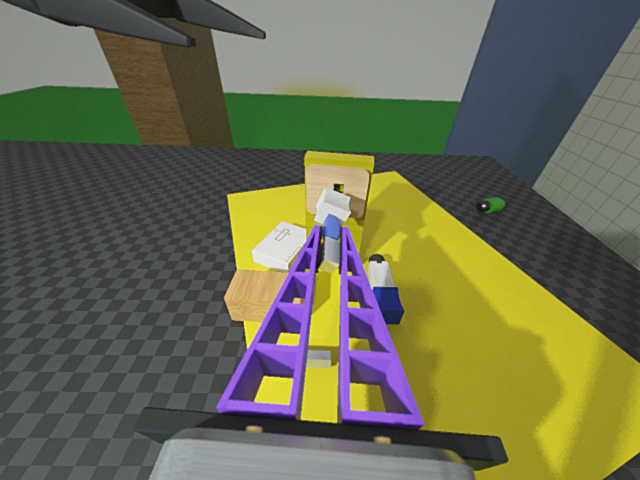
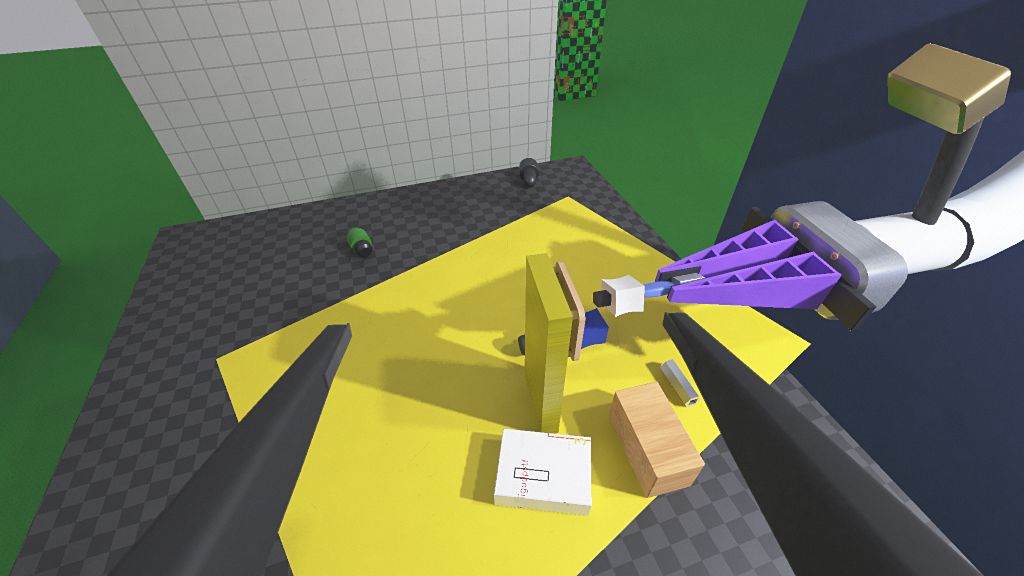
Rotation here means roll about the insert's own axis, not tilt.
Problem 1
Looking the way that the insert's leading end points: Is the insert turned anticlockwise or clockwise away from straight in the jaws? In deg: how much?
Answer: 21° clockwise
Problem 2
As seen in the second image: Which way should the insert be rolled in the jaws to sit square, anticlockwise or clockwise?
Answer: Clockwise
